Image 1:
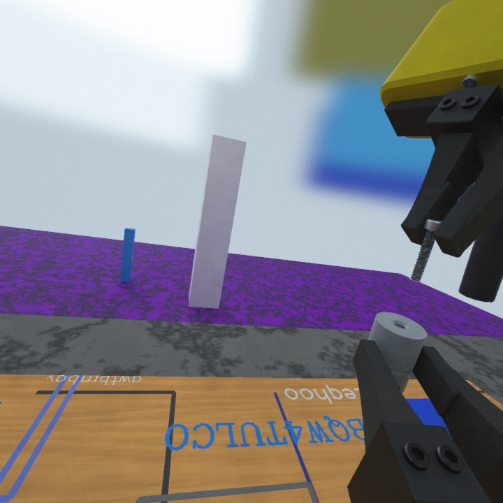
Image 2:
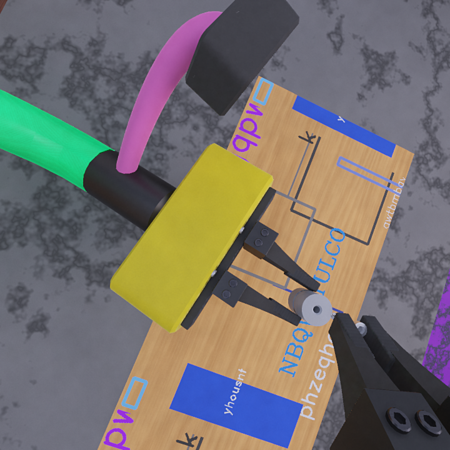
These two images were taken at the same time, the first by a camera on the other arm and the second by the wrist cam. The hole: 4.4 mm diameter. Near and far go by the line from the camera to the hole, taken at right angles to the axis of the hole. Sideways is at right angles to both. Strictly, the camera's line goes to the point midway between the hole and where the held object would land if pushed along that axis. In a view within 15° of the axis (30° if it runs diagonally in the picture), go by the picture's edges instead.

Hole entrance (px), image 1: (400, 324)
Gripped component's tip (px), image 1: (414, 279)
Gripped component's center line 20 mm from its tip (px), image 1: (432, 231)
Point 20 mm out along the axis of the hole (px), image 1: (416, 281)
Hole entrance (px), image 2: (317, 310)
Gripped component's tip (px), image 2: (334, 316)
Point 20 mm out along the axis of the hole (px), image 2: (333, 318)
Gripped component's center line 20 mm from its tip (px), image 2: (355, 327)
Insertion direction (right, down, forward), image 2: [-0.06, 0.13, 0.99]
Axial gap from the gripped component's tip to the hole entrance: 20.6 mm
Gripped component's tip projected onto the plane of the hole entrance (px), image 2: (317, 307)
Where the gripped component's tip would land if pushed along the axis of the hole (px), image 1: (398, 324)
